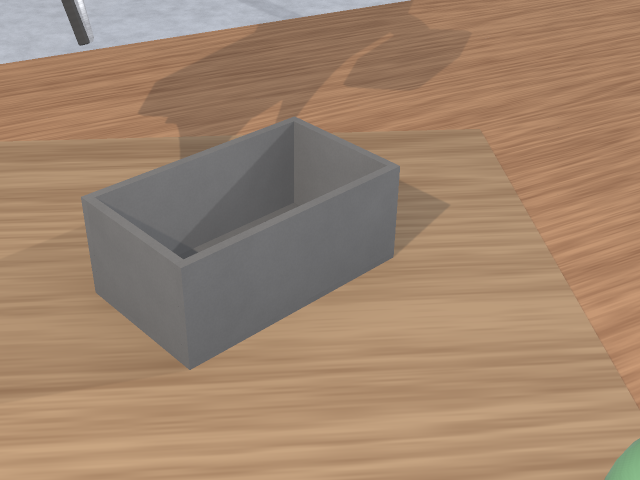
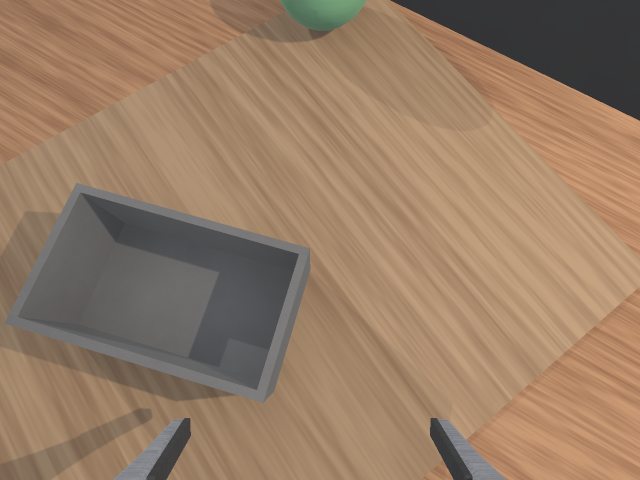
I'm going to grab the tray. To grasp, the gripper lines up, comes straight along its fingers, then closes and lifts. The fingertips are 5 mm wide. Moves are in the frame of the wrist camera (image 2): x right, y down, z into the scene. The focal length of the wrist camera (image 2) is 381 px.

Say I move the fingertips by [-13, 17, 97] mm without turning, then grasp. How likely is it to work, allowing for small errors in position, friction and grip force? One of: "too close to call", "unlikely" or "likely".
unlikely
